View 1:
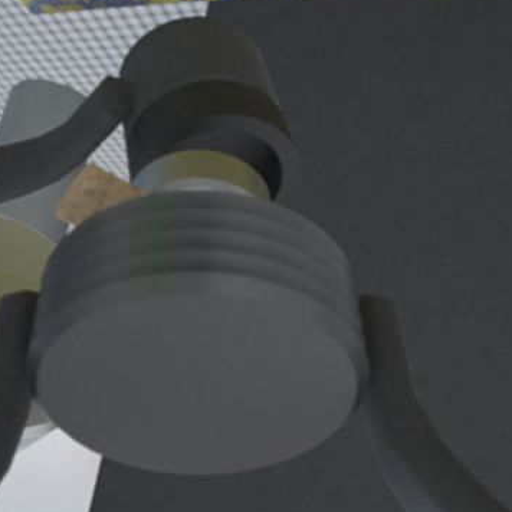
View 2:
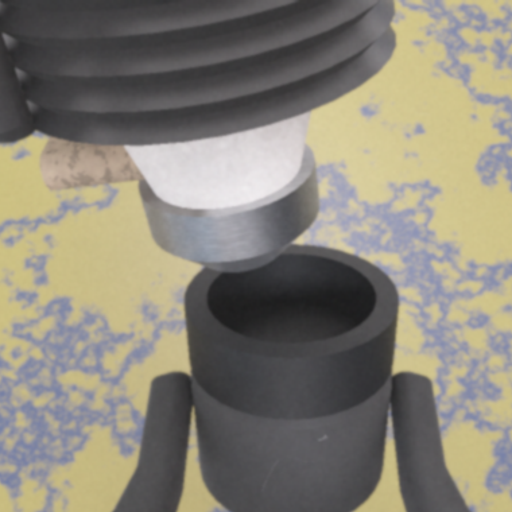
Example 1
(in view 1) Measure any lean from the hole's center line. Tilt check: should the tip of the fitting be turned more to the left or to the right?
left

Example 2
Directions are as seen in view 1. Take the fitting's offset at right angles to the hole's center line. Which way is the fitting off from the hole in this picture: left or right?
left

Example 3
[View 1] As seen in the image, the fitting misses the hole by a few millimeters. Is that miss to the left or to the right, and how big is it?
To the left, 3.1 mm

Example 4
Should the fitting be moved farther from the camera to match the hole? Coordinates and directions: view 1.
Yes

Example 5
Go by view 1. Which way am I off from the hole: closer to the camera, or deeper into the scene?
Closer to the camera.

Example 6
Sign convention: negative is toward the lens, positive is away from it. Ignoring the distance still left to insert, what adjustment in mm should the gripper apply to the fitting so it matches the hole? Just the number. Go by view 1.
7.3

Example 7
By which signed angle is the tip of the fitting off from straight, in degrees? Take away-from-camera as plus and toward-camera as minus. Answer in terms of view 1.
+2°
